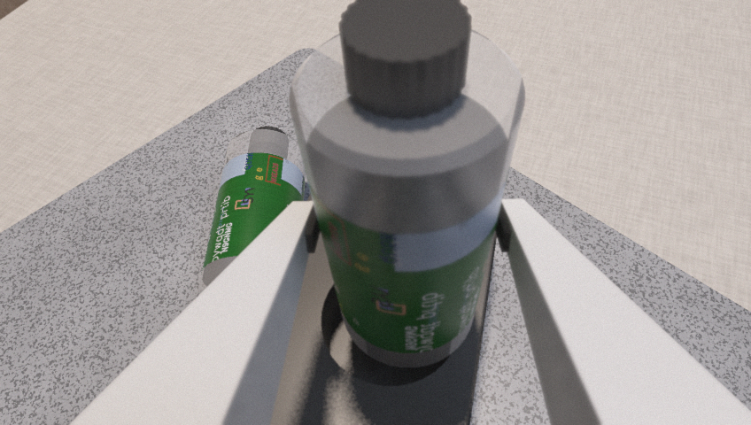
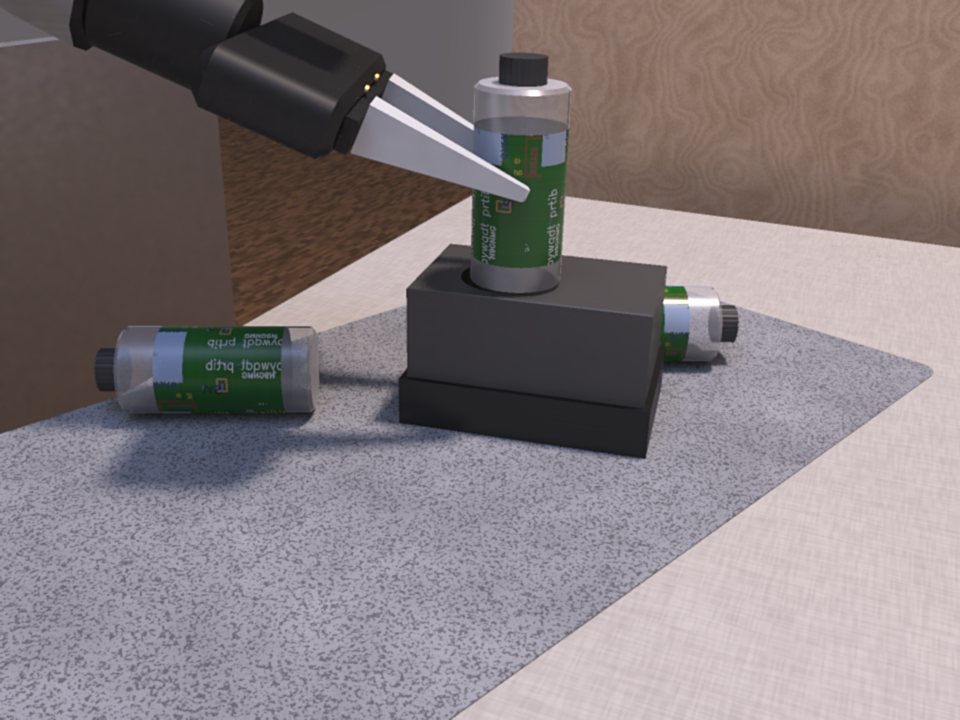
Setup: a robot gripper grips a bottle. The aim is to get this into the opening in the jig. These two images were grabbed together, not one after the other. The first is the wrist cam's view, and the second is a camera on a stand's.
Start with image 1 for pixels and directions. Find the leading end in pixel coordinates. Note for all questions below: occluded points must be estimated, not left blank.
(407, 305)
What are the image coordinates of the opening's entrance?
(390, 315)
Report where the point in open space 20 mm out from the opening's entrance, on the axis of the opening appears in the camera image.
(388, 287)
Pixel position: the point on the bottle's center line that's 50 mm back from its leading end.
(406, 219)
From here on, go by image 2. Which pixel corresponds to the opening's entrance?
(507, 277)
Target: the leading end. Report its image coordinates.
(515, 280)
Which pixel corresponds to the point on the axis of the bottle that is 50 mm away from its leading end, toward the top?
(519, 180)
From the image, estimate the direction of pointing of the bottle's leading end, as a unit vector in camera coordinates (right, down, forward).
[-0.02, 0.91, 0.41]
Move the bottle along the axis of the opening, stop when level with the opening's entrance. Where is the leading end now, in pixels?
(515, 281)
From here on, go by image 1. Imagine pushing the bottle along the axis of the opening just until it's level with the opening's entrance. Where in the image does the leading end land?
(407, 305)
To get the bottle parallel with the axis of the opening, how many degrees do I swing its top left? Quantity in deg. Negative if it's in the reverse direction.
0.0
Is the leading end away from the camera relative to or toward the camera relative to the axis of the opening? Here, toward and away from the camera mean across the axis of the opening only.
Away
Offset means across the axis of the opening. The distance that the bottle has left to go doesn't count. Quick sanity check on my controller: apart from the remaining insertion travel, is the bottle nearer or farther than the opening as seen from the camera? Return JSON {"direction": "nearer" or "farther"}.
{"direction": "farther"}
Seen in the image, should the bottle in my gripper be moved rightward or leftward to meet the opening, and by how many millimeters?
Leftward, 6 mm
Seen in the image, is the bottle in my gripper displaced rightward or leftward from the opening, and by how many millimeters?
Rightward, 6 mm
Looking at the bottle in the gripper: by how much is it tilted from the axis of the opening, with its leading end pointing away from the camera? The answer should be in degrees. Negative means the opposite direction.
0.0
